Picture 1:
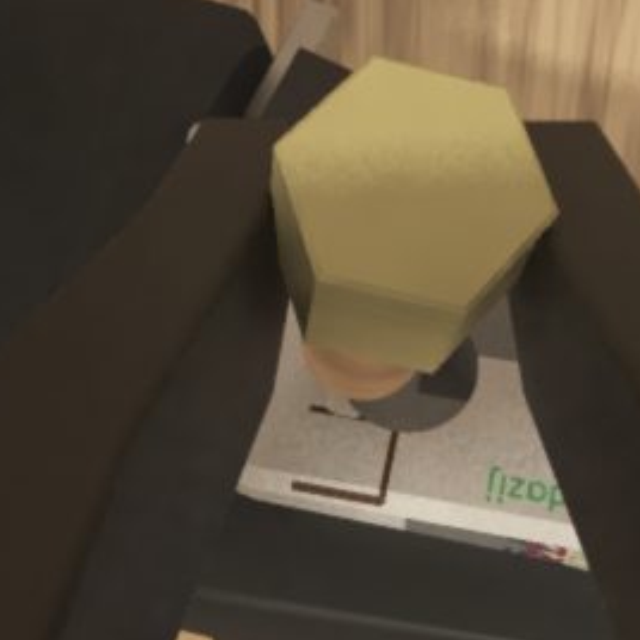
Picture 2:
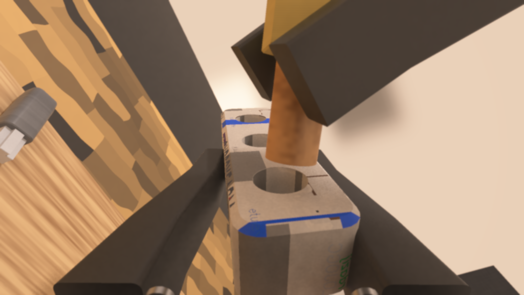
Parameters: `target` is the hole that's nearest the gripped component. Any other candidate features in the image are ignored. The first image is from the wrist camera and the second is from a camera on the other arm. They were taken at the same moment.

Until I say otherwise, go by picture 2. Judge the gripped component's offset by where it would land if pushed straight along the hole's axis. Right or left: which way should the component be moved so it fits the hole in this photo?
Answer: left
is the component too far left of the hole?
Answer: no
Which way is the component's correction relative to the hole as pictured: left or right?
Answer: Left
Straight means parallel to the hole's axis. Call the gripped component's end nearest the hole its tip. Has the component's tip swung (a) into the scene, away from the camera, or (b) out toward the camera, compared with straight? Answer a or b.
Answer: b
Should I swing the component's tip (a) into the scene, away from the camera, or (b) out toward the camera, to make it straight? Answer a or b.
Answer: a
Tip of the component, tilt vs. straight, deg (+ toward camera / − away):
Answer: 12°
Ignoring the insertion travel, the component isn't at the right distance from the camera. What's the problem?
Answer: It's too close to the camera.
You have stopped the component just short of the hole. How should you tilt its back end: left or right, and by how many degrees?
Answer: Left, 5°
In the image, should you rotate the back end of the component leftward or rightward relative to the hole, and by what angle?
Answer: Leftward, 5°
